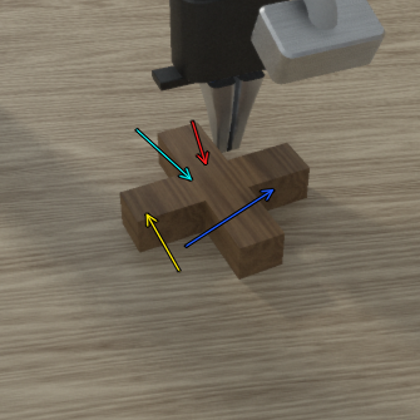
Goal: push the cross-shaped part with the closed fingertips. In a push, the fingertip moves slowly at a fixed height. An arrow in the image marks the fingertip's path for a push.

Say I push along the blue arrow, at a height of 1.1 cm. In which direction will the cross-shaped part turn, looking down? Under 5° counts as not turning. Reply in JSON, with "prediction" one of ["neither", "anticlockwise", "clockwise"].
{"prediction": "anticlockwise"}

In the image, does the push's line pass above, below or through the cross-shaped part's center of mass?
Below it

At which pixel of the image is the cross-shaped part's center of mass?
(216, 195)

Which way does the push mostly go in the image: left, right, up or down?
right

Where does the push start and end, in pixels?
From (186, 246) to (272, 190)
